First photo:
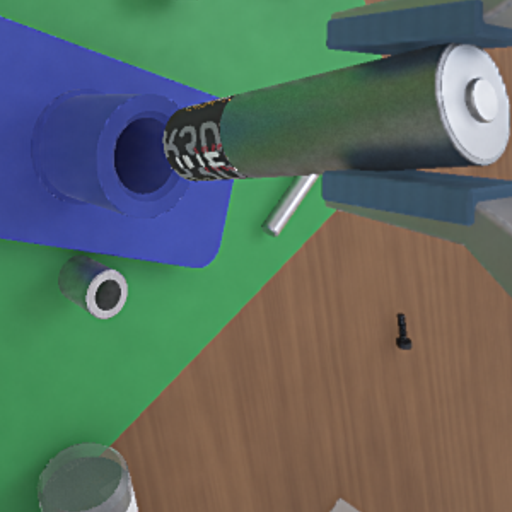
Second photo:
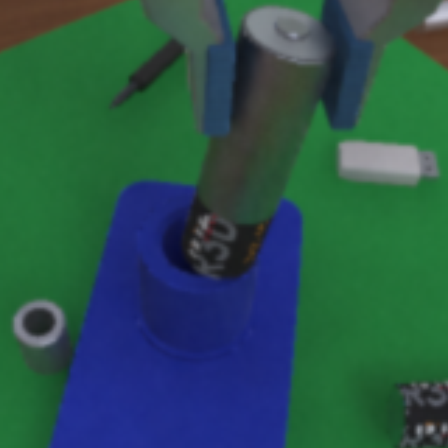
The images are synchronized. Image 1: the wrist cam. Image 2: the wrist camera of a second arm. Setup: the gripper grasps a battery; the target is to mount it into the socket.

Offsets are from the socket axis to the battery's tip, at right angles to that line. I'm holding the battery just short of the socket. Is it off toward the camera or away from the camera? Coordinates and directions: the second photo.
It's off toward the camera.

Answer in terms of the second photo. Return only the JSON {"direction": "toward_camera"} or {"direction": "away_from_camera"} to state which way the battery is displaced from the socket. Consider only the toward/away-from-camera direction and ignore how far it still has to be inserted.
{"direction": "toward_camera"}

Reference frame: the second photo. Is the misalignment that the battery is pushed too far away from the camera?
No

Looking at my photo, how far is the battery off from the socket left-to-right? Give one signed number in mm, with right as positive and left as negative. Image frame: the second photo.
+5.5 mm

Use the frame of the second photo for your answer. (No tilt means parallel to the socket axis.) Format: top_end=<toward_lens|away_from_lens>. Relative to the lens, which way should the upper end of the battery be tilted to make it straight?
top_end=toward_lens

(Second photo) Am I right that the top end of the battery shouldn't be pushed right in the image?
Yes
